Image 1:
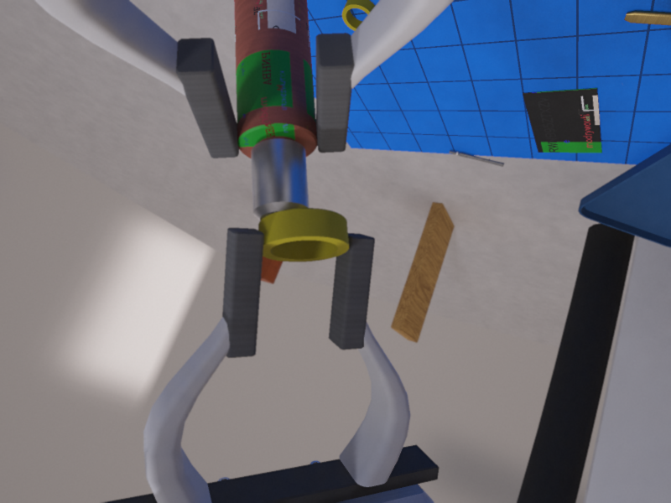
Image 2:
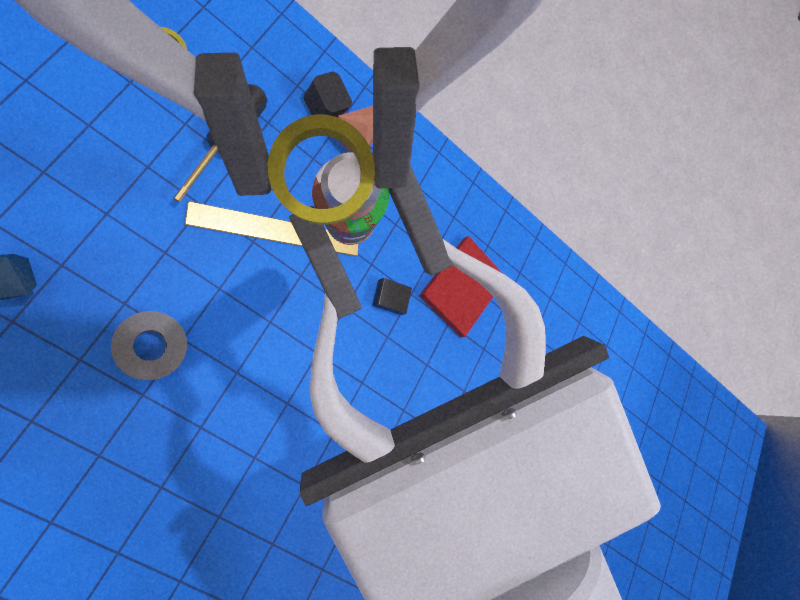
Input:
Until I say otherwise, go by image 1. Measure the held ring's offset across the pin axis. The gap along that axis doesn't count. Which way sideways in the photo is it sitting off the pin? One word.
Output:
right
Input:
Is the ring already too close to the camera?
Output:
No
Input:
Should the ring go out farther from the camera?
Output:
No
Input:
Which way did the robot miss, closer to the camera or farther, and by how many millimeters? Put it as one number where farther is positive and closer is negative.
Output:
+5 mm
